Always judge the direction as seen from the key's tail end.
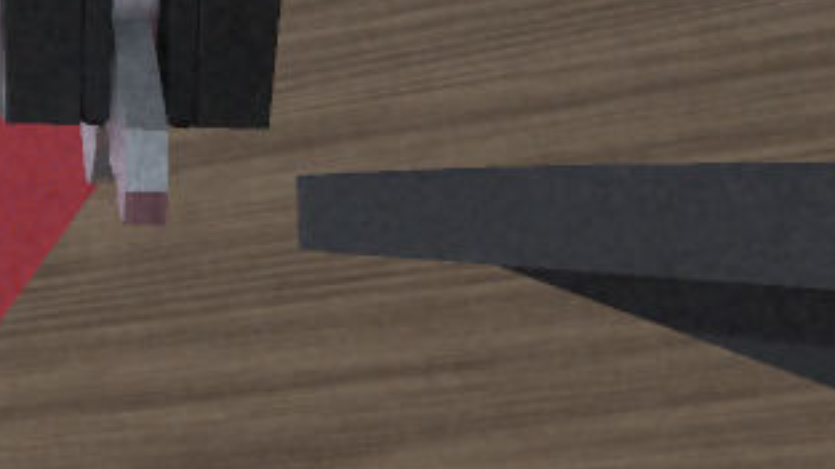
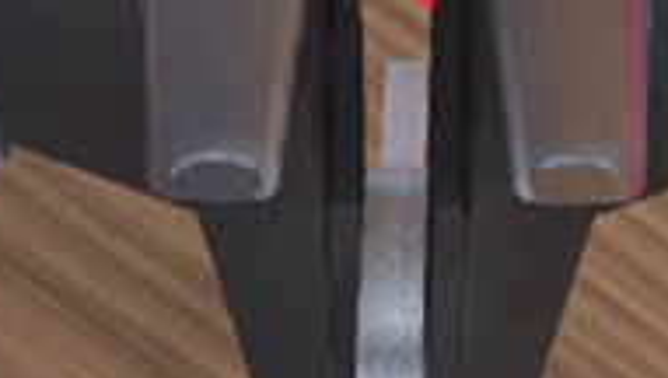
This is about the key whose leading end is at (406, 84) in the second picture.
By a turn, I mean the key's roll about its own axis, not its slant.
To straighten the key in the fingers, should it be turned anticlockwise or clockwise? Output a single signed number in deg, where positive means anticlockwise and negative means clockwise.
0

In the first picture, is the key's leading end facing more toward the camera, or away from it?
toward

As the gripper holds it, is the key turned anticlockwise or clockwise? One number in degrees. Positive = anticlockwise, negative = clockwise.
0
